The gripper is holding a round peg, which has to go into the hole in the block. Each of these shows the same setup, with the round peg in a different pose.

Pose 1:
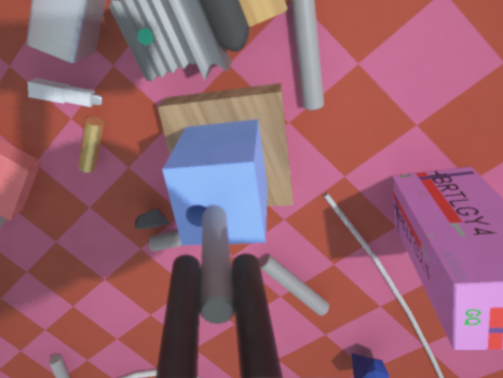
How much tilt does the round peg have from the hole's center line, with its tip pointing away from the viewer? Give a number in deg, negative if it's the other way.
8
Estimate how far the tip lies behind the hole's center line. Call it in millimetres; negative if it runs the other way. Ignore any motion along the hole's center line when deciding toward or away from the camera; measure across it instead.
-3.3
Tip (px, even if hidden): (214, 215)
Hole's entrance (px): (198, 215)
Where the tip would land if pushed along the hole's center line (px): (215, 214)
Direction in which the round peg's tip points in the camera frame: [0.01, -0.31, 0.95]

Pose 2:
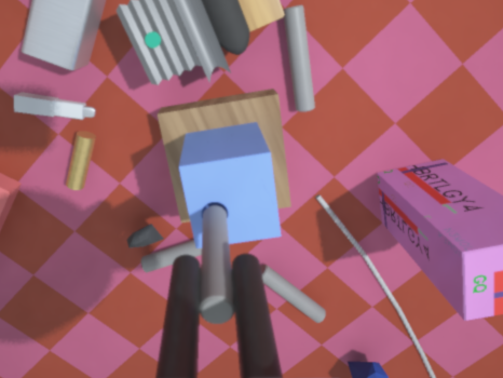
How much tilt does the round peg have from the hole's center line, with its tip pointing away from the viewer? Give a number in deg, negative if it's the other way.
0
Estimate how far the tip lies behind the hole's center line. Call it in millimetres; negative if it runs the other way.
0.0
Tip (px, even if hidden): (214, 215)
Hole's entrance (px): (214, 213)
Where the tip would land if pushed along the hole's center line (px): (214, 213)
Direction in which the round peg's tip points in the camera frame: [0.01, -0.31, 0.95]

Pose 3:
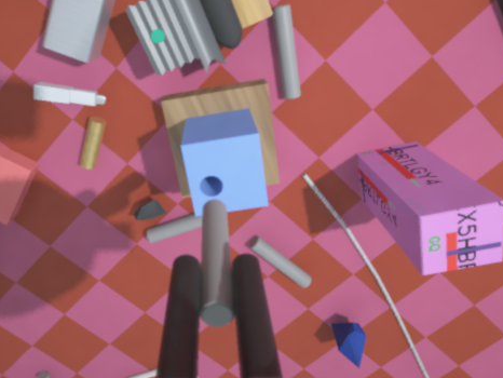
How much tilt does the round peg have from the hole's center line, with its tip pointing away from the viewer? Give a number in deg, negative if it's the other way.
-4
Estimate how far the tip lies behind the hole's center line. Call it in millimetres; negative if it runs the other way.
-4.8
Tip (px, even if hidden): (214, 208)
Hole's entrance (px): (211, 186)
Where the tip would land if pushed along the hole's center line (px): (213, 177)
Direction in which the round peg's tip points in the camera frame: [0.01, -0.40, 0.92]

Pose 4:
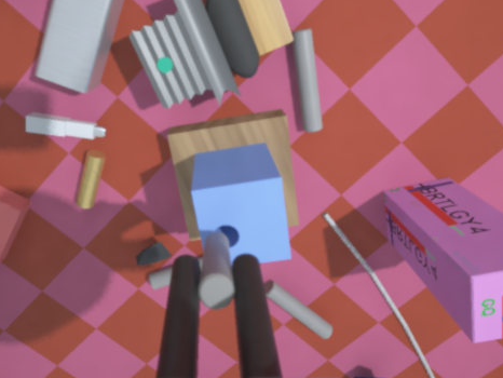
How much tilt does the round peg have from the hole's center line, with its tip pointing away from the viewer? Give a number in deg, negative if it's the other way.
19
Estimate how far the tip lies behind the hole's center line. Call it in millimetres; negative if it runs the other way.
1.1
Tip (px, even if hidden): (216, 243)
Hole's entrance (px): (225, 236)
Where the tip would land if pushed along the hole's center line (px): (216, 239)
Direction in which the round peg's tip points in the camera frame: [0.03, 0.03, 1.00]

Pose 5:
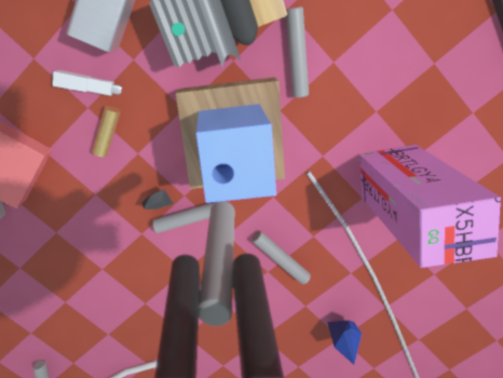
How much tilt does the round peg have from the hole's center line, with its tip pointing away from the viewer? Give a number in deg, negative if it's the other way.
-4
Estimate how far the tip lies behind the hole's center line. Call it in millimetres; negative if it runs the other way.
-0.5
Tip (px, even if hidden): (222, 210)
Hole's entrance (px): (223, 173)
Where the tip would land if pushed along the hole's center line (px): (220, 173)
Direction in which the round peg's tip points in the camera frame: [0.08, -0.37, 0.92]

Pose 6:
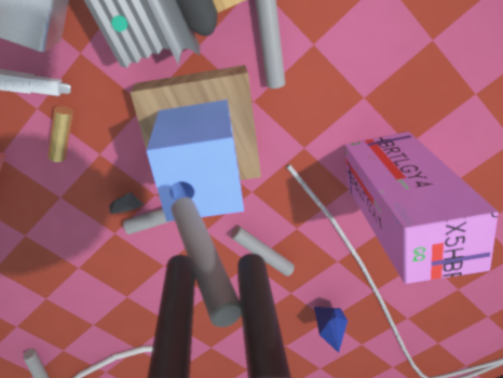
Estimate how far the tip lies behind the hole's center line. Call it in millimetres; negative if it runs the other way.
-4.8
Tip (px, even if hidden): (182, 206)
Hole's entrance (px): (182, 192)
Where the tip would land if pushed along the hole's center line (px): (185, 183)
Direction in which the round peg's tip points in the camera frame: [-0.30, -0.43, 0.85]

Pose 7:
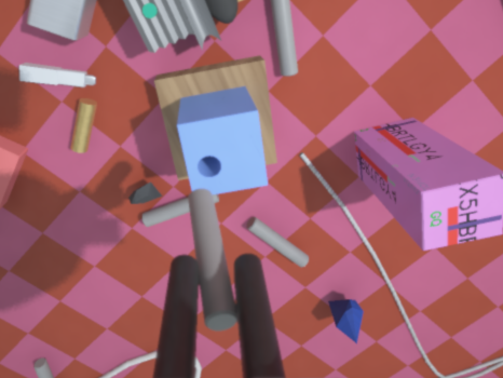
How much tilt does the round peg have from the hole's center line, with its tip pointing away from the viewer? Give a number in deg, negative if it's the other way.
-12
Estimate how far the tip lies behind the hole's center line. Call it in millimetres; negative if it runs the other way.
-0.9
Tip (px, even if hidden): (200, 196)
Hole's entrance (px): (209, 166)
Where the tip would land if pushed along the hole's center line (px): (199, 165)
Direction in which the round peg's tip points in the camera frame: [-0.13, -0.55, 0.82]
